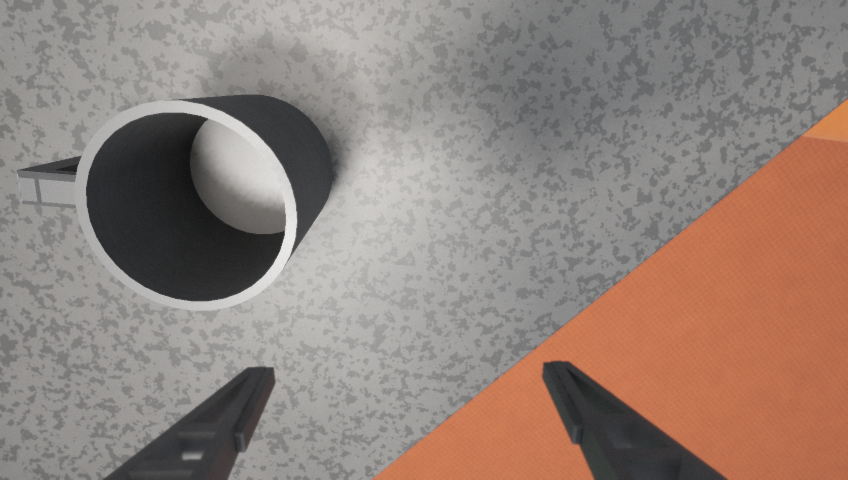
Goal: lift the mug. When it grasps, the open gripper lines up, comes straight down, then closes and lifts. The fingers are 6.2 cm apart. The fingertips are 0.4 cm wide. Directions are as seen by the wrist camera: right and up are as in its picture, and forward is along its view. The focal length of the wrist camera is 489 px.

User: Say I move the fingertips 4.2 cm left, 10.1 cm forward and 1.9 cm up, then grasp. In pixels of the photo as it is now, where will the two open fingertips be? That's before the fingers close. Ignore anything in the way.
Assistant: (248, 268) and (390, 266)

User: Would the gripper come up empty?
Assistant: Yes

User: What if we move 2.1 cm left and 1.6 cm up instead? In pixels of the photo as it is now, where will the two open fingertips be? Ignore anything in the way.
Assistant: (182, 305) and (450, 301)

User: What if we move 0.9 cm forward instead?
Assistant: (286, 364) and (533, 360)

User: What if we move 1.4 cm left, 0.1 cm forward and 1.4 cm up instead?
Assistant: (218, 312) and (483, 308)
